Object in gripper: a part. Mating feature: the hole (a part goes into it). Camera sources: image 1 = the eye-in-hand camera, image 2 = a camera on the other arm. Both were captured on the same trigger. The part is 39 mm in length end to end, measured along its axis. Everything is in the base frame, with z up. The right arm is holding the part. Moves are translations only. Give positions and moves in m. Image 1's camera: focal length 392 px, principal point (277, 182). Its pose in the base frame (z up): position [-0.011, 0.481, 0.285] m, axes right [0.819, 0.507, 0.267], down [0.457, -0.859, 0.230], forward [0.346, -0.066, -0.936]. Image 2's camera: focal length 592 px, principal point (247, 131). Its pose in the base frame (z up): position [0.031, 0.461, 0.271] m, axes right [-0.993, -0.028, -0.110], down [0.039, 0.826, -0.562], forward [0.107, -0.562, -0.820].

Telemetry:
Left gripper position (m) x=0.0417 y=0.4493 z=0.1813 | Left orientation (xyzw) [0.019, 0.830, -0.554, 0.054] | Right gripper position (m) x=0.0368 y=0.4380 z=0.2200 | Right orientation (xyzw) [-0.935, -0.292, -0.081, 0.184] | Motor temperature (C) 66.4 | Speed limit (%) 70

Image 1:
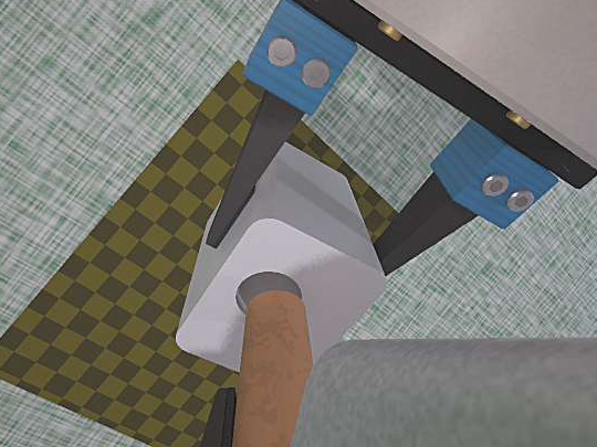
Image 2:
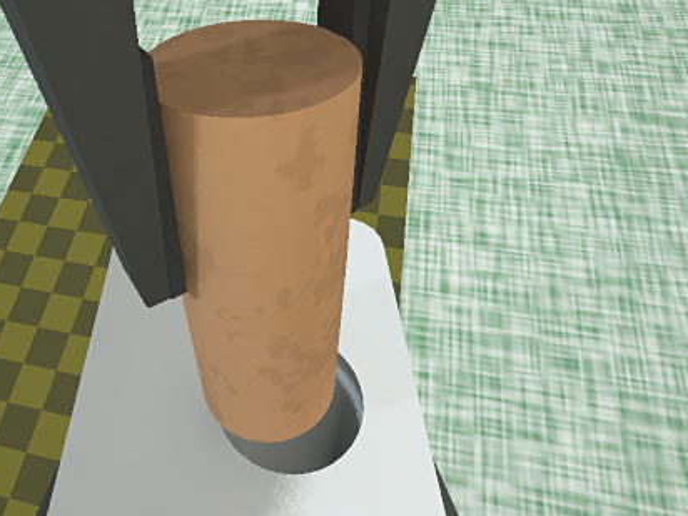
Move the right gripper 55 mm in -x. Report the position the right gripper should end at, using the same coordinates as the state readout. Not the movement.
x=-0.0182 y=0.4380 z=0.2200
